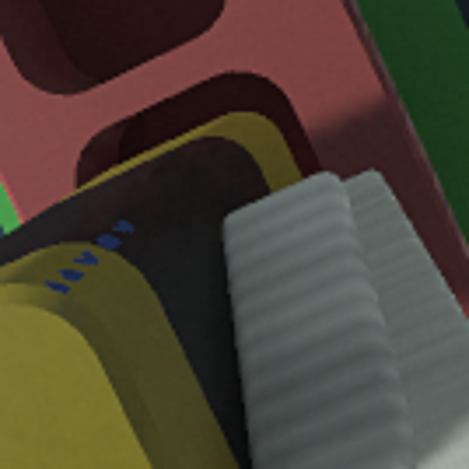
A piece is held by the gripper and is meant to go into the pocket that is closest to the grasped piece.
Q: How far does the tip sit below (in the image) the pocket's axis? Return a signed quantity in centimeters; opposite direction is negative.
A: 0.10
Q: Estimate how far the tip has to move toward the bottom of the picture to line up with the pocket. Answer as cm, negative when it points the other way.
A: -0.10
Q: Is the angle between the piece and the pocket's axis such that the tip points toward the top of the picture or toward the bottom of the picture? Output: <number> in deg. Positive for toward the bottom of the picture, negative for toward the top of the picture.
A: 0
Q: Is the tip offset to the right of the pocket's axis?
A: Yes
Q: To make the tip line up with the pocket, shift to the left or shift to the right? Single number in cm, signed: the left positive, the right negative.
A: 0.18
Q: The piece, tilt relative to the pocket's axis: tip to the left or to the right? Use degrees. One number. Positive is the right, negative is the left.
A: 1
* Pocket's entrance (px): (210, 209)
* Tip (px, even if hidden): (214, 238)
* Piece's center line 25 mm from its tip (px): (172, 293)
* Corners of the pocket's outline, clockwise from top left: (55, 151), (266, 50), (368, 267), (155, 360)
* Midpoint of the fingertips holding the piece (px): (115, 368)
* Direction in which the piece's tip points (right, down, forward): [0.20, -0.14, 0.97]
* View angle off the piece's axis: 13 deg
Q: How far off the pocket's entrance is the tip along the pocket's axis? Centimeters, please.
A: Hard to tell from nearly end-on: roughly 0.50 to 2.10 cm. A side view would help.
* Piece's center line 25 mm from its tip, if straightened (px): (175, 291)
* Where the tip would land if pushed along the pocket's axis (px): (227, 219)
